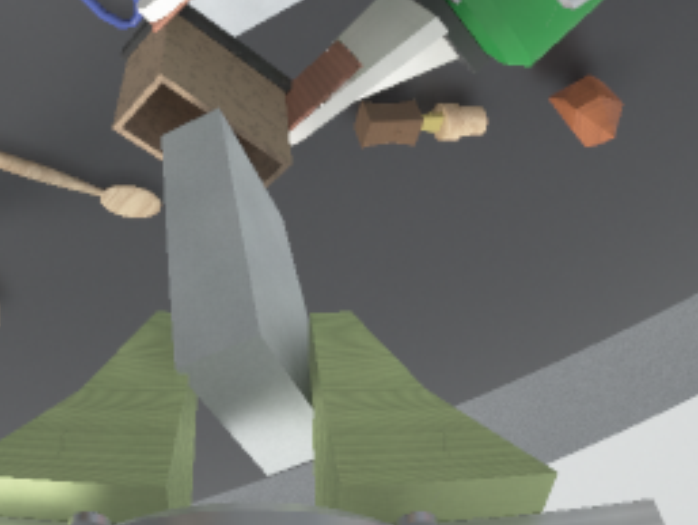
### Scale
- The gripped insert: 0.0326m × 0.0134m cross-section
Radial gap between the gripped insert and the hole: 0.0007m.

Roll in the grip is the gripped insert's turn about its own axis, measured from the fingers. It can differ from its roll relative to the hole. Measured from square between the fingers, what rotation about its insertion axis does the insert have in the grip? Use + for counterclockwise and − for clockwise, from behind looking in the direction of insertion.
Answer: 24.9°

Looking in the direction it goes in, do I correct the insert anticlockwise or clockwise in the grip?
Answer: clockwise

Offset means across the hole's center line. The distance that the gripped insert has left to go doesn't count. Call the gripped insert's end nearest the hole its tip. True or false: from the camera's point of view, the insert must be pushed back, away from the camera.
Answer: False

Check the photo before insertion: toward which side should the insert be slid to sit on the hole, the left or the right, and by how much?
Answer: The left, 5 mm

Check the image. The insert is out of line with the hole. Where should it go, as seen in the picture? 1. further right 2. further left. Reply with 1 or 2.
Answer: 2

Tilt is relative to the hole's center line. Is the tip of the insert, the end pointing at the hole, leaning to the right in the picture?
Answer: No

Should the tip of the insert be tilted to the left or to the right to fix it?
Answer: The tip should be tilted to the right.

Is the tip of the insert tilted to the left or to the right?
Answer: The tip is tilted to the left.

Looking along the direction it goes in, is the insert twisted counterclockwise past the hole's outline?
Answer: No.

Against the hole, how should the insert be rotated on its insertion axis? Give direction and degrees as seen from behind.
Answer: Anticlockwise 24.7°

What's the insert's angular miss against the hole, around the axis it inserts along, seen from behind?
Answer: 24.7 degrees clockwise

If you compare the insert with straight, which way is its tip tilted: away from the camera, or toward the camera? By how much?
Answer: Away from the camera, 4.3 degrees

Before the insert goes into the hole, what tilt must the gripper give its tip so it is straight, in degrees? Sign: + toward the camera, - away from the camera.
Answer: +4.3°
